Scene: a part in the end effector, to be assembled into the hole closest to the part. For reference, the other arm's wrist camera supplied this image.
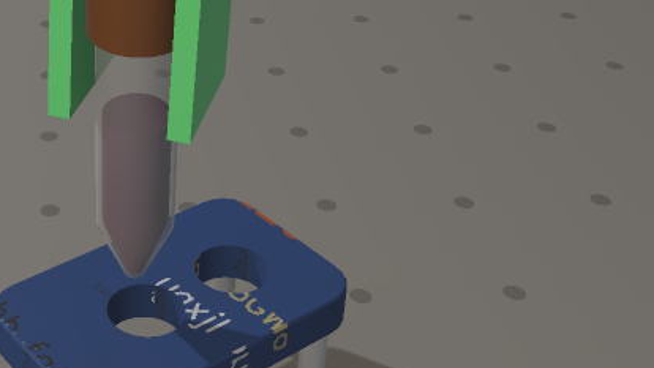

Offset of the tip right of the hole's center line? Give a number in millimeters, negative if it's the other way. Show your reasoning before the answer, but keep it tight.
Tip at [134, 271], hole at [146, 309]
Gap along the axis ≈ 7.1 mm
Pushed straight in, it lands at [133, 304]
Its miss has a component of 12.6 px left
Scale that way ≈ 5.68 px/mm
Offset = 12.6 / 5.68 = 2.2 mm
Final answer: -2.2
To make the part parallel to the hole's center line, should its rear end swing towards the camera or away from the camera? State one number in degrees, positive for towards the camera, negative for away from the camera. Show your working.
If it were straight, the part would be seen about 52° from end-on
It's seen about 46° from end-on
Its rear end leans 52 - 46 = 6° towards the camera, so its tip points away from the camera
Final answer: -6
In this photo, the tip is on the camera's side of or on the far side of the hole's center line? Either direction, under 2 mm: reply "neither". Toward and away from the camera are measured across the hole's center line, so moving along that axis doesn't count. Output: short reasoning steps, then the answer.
Tip at [134, 271], hole at [146, 309]
Gap along the axis ≈ 7.1 mm
Pushed straight in, it lands at [133, 304]
Its miss has a component of 5.2 px away from the camera
Scale that way ≈ 3.77 px/mm
Offset = 5.2 / 3.77 = 1.4 mm
Final answer: neither
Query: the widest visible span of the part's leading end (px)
19 px
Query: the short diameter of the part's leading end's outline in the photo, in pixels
14 px
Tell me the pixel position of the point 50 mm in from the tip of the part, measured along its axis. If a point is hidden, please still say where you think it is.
[138, 30]
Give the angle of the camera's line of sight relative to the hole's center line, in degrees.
50°
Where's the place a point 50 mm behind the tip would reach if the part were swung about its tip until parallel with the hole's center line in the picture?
[139, 14]
